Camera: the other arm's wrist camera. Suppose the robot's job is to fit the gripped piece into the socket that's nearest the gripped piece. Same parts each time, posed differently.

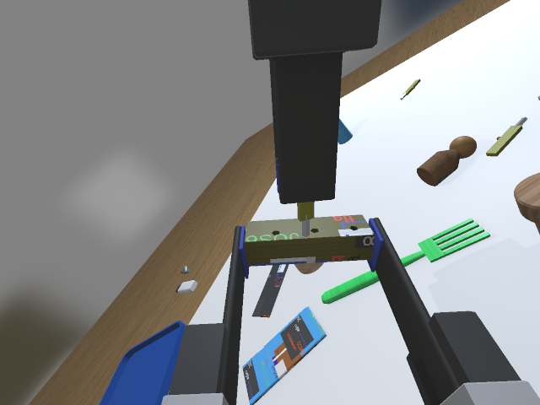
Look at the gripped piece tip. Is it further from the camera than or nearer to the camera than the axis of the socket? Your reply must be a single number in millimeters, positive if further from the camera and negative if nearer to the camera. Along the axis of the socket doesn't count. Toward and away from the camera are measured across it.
-5.1
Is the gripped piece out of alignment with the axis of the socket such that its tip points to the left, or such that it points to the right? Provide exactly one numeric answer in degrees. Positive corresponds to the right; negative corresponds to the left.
-0.6
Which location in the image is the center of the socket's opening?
(314, 230)

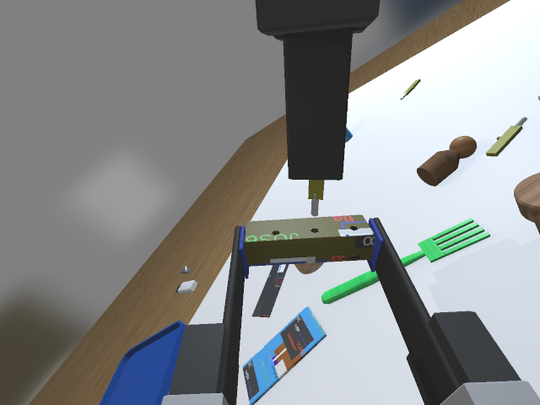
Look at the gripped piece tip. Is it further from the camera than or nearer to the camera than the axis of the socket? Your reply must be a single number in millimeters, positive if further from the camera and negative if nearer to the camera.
3.4
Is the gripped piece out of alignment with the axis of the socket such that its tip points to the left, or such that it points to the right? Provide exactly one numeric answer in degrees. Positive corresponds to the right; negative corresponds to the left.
-1.9
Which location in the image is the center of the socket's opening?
(314, 230)

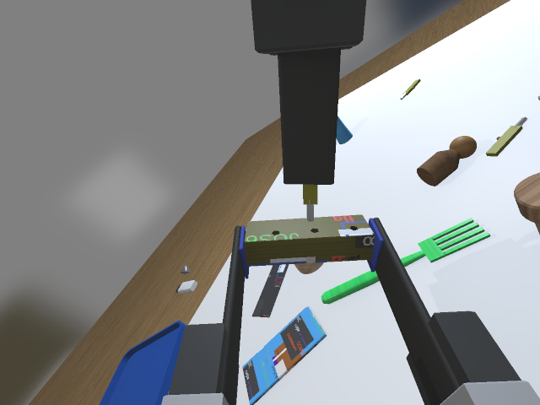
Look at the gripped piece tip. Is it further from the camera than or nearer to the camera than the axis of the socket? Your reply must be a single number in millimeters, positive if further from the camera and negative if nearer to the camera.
6.3
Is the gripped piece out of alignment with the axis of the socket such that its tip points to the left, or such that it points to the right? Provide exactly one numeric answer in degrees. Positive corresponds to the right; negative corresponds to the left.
0.9
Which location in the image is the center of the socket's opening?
(314, 230)

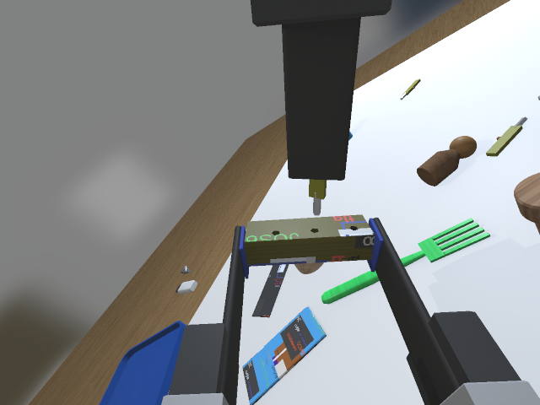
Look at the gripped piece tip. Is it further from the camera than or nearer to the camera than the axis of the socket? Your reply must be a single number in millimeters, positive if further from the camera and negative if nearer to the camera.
-0.6
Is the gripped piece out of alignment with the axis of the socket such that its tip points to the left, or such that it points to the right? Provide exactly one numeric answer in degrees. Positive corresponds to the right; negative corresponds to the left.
-0.6
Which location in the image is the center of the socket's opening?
(314, 230)

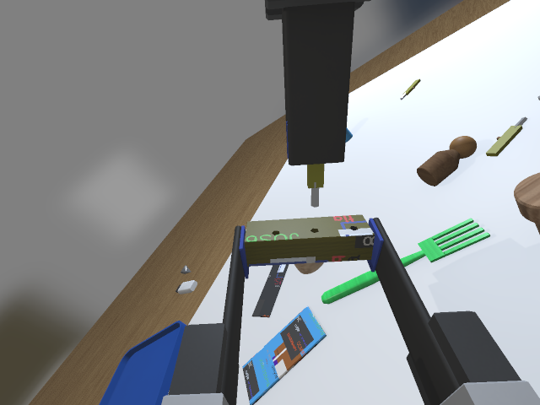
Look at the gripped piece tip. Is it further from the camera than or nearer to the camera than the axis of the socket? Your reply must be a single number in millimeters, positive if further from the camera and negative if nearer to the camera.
0.0
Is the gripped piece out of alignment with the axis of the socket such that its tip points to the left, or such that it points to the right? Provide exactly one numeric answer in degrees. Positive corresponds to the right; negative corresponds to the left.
0.0
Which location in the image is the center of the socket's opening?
(314, 230)

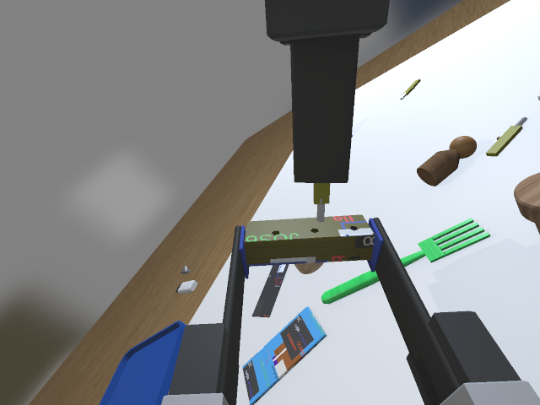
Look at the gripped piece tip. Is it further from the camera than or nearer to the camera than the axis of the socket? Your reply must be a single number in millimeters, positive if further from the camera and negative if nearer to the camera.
1.0
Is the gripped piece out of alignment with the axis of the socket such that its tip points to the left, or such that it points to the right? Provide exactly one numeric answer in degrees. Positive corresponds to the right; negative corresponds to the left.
0.0
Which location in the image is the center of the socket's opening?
(314, 230)

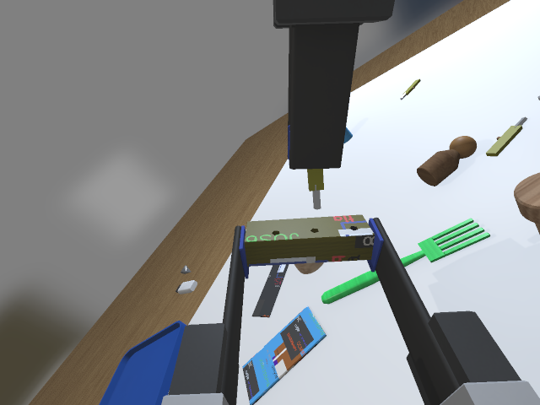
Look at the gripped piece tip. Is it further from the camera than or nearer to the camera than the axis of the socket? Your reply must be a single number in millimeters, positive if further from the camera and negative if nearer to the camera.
4.9
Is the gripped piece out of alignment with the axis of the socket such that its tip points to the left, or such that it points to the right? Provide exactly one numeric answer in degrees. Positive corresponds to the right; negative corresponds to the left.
4.3
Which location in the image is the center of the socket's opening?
(314, 230)
